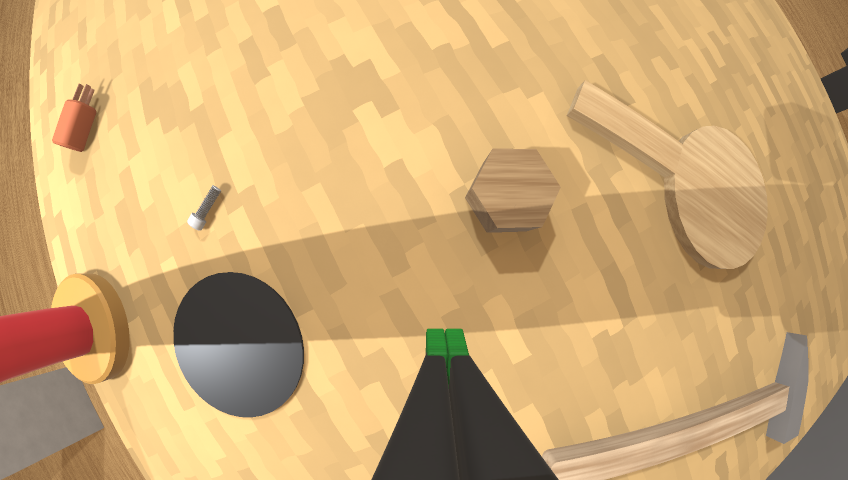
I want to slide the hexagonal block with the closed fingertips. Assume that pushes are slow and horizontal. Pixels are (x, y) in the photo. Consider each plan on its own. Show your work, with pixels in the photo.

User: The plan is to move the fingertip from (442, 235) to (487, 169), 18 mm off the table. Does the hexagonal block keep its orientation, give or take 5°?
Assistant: Center of mass: (510, 192)
Looking along the push, its line passes 19 mm left of the center of mass.
Pushing on the left turns it clockwise.
Answer: No

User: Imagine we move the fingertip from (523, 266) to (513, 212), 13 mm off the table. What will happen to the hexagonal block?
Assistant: Center of mass: (510, 192)
The line of the push goes through the center of mass.
That leaves almost no lever to turn it.
Answer: It slides along with almost no turn.

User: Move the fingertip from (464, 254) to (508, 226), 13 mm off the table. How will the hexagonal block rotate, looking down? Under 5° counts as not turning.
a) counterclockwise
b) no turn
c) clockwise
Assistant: Center of mass: (510, 192)
Looking along the push, its line passes 16 mm right of the center of mass.
Pushing on the right turns it counterclockwise.
Answer: a

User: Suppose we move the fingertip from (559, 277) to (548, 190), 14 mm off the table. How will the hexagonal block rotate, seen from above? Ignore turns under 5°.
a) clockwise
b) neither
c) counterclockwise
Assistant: Center of mass: (510, 192)
Looking along the push, its line passes 25 mm right of the center of mass.
Pushing on the right turns it counterclockwise.
Answer: c

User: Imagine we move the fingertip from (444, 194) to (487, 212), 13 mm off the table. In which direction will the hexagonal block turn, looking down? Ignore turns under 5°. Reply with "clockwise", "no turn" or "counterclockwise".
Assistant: Center of mass: (510, 192)
Looking along the push, its line passes 16 mm right of the center of mass.
Pushing on the right turns it counterclockwise.
Answer: counterclockwise

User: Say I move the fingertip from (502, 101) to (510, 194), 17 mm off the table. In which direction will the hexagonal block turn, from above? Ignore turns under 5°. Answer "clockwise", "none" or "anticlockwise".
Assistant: Center of mass: (510, 192)
The line of the push goes through the center of mass.
That leaves almost no lever to turn it.
Answer: none
